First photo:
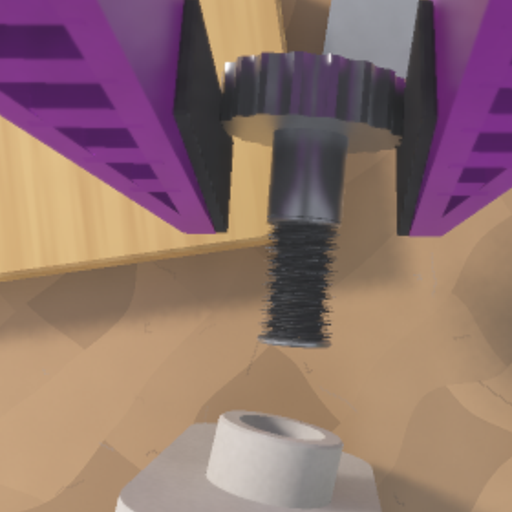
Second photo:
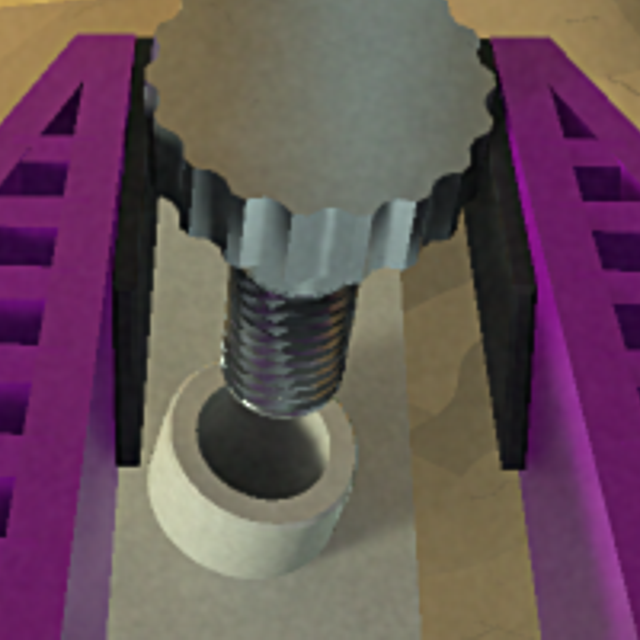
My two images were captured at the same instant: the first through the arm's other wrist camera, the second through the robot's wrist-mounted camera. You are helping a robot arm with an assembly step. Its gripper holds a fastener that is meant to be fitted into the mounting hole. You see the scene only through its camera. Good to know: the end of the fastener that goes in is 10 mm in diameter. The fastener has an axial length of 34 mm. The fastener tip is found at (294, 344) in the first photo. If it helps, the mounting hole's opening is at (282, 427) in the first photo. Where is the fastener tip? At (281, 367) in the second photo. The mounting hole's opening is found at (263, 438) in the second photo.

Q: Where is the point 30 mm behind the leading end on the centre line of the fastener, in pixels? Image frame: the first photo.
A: (312, 111)
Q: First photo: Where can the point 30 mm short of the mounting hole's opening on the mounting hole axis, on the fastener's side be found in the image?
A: (334, 198)
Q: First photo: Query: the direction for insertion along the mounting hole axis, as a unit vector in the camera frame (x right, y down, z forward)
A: [-0.22, 0.97, -0.04]
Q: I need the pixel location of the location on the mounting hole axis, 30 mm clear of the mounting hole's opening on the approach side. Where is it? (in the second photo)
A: (353, 210)
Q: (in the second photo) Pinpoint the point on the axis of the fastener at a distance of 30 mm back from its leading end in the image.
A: (315, 115)
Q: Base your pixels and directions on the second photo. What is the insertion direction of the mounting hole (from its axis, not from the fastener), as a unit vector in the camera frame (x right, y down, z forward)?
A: [-0.21, 0.74, 0.64]
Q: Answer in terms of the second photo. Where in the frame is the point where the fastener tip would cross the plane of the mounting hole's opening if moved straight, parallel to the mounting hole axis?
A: (252, 442)
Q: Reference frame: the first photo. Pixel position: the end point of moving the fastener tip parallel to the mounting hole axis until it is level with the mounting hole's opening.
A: (275, 426)
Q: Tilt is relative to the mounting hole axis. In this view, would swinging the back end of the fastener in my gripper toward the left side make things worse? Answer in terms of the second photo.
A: Yes
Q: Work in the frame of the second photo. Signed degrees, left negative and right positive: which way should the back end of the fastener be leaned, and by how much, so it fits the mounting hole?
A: +7.9°
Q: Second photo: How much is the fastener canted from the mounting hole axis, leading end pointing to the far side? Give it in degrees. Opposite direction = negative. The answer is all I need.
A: 3.0
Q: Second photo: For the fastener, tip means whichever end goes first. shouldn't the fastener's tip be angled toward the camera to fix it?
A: yes
